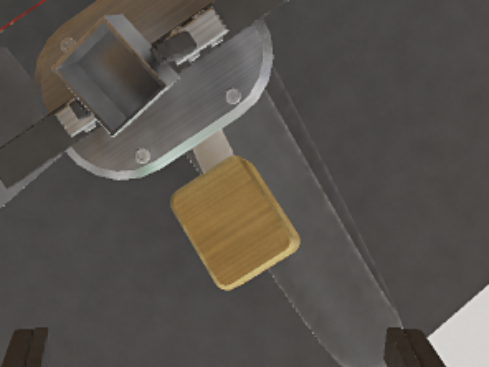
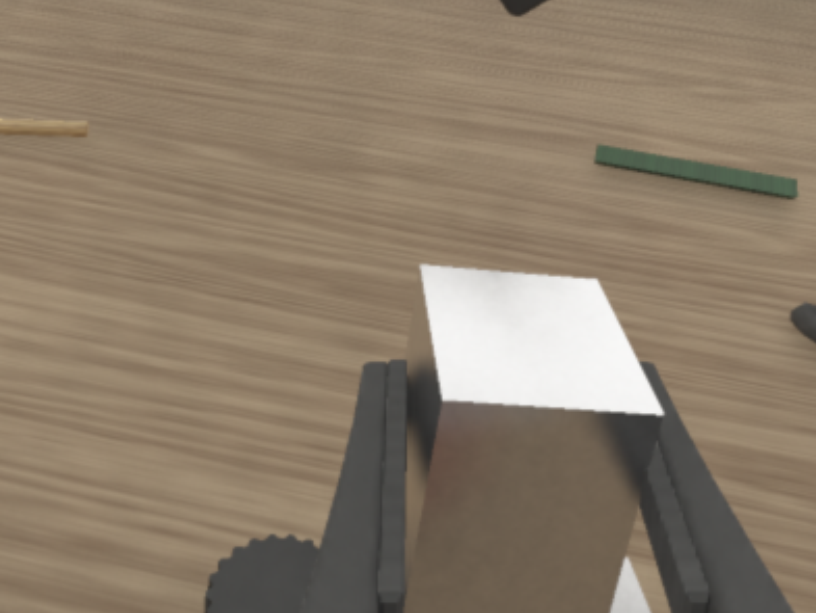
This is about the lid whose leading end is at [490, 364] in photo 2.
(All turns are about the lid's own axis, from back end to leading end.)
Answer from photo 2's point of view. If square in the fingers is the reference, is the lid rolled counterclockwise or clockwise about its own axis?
Clockwise
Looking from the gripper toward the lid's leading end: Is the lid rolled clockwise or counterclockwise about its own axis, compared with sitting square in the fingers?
Clockwise
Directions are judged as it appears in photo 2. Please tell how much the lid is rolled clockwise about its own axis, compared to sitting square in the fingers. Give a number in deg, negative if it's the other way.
8.5
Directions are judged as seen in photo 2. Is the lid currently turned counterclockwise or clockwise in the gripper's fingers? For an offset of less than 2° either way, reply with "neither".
Clockwise
